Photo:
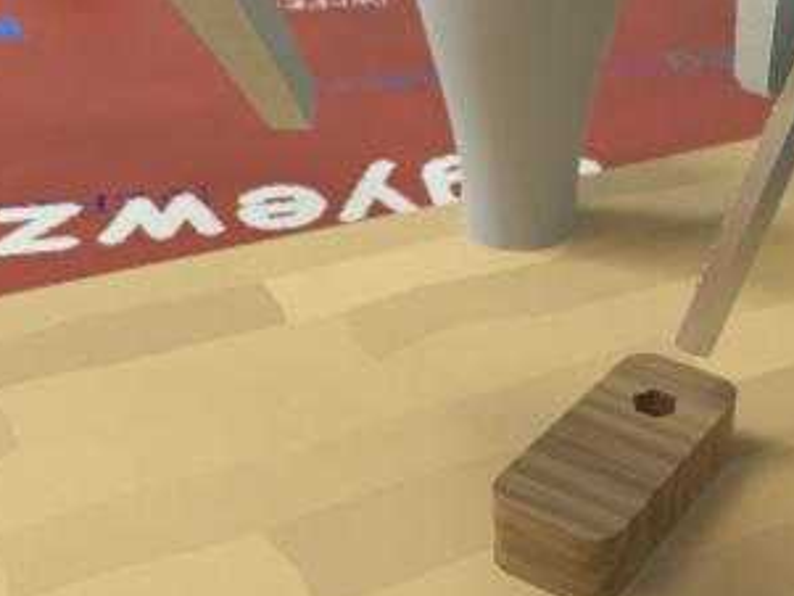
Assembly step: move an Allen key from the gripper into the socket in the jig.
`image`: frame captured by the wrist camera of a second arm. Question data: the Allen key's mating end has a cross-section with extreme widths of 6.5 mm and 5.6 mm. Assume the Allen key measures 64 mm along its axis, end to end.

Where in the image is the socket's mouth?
[655, 403]

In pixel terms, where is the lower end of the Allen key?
[692, 347]

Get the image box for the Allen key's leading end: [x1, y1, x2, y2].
[673, 335, 711, 358]

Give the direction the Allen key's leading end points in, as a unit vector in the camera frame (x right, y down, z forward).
[-0.34, 0.82, 0.46]

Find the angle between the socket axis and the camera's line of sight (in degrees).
54 deg

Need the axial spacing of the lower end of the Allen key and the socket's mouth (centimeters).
0.92 cm

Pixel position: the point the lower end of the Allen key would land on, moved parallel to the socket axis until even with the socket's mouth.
[687, 399]

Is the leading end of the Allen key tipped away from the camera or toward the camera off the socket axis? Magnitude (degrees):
Toward, 7 deg

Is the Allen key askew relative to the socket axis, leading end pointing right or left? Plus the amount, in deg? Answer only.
Left, 16 deg

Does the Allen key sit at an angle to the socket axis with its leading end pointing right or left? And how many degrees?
Left, 16 deg

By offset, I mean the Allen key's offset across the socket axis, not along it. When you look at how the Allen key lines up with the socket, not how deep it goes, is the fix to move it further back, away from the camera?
No

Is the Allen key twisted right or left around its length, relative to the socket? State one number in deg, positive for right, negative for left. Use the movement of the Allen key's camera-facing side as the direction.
-12

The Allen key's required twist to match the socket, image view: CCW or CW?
CCW
